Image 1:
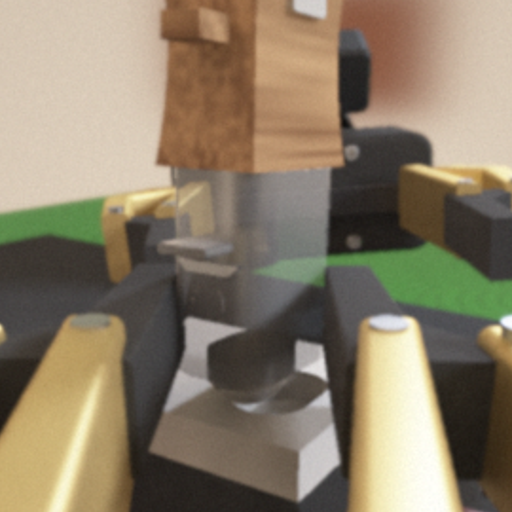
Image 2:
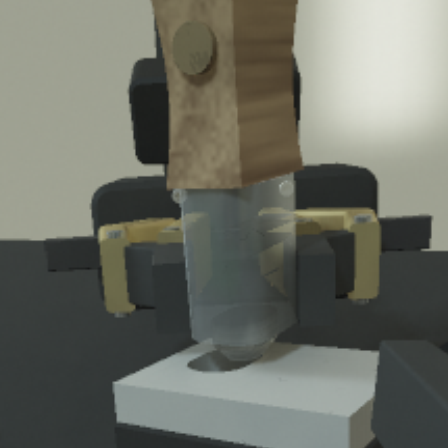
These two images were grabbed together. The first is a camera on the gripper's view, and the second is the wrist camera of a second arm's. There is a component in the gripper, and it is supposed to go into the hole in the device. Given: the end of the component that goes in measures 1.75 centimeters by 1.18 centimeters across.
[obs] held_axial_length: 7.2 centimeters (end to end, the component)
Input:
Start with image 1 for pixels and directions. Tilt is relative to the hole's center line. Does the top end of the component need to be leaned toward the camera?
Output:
Yes
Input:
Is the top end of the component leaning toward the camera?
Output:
No
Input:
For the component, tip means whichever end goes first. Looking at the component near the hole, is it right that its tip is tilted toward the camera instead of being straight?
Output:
Yes
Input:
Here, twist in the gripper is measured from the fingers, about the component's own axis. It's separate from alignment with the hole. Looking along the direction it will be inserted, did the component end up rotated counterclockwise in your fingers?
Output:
No
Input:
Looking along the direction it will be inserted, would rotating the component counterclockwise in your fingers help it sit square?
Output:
Yes
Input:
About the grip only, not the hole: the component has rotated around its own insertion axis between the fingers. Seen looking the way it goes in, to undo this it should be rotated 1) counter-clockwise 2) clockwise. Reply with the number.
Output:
1
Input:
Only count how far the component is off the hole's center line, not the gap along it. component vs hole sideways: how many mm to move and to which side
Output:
5.0 mm, right
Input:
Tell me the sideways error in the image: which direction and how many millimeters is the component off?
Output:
Left, 5.0 mm
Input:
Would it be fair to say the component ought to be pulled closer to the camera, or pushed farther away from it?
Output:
pushed
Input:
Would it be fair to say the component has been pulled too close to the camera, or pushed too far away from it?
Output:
pulled
